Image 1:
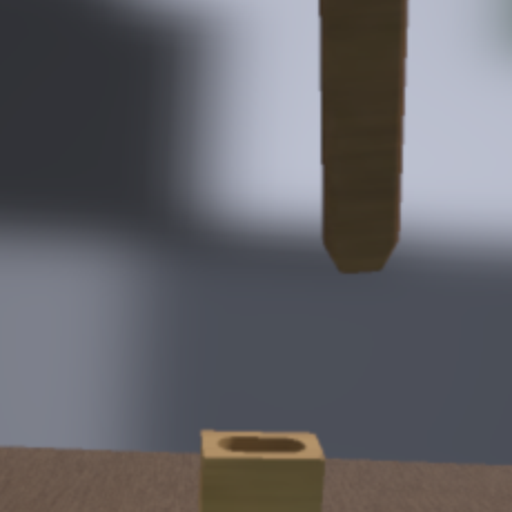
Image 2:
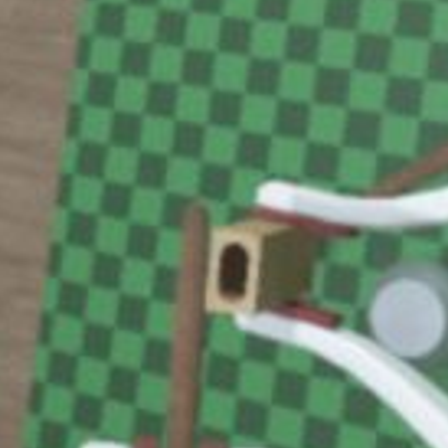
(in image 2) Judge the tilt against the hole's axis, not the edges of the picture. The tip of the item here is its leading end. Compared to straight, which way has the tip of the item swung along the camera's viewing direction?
Away from the camera

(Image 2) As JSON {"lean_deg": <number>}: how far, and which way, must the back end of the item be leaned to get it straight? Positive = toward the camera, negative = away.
{"lean_deg": -16}

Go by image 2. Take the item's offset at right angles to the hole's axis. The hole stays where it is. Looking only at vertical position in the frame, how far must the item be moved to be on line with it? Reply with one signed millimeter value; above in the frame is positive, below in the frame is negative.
-10.3 mm

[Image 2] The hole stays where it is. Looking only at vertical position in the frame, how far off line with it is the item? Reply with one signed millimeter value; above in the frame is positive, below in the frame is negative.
+10.3 mm

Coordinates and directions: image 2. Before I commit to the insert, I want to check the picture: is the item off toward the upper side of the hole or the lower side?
It's off toward the upper side in the picture.

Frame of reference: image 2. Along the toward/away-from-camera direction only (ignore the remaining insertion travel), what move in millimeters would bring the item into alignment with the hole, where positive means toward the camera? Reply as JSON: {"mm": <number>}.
{"mm": -4.5}

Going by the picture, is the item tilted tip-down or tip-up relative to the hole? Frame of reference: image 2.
tip-up

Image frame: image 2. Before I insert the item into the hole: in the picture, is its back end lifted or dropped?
Dropped
